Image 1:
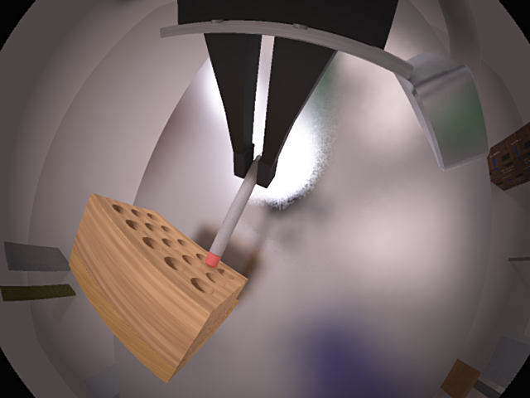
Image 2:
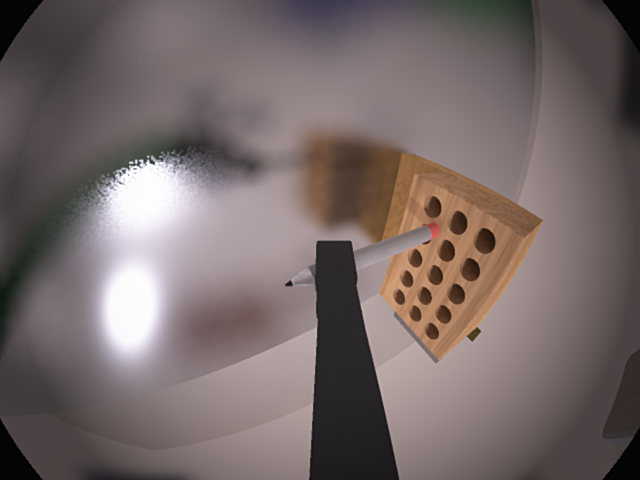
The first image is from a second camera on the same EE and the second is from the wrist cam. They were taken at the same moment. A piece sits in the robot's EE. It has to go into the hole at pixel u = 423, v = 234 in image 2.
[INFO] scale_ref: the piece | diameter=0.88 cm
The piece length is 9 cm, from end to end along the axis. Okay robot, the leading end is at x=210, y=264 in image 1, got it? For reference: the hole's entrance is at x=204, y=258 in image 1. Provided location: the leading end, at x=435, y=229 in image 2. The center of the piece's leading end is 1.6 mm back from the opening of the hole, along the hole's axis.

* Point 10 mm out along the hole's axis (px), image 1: x=210, y=247
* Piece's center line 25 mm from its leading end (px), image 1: x=225, y=231
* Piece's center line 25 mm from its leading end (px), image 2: x=406, y=240
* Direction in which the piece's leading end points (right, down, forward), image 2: [0.89, -0.27, 0.37]
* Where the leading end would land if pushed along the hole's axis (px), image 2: x=436, y=228
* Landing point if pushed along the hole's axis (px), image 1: x=209, y=266
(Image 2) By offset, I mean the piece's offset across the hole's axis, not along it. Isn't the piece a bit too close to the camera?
Yes
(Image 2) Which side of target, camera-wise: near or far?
Near.
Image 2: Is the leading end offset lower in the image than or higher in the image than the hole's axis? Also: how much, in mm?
Higher, 0.8 mm
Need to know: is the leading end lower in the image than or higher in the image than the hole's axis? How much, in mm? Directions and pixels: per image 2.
Higher, 0.8 mm
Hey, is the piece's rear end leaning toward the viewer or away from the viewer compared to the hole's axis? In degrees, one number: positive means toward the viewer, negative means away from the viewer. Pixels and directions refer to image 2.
-3
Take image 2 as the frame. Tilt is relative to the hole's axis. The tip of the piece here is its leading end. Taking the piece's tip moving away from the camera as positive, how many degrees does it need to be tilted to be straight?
3°
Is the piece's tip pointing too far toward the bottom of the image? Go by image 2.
No
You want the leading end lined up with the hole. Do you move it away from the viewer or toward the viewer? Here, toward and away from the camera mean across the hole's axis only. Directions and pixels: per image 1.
Away
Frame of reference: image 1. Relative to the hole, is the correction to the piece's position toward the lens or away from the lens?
Away from the lens
